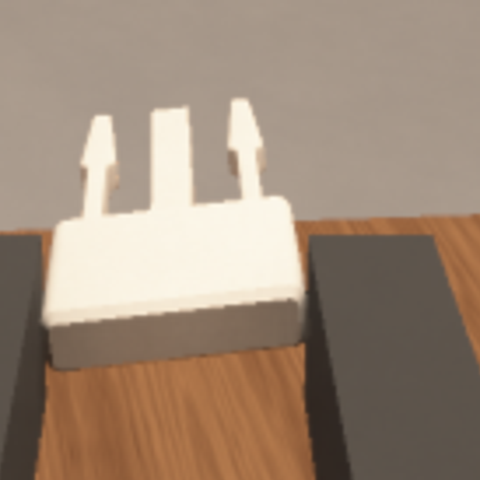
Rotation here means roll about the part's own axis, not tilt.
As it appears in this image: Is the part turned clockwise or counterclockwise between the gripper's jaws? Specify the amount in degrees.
counterclockwise, 7°

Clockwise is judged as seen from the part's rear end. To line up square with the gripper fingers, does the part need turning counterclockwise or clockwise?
clockwise

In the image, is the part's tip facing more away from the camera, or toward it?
away

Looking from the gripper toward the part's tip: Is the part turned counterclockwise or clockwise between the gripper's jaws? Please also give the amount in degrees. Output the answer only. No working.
counterclockwise, 7°
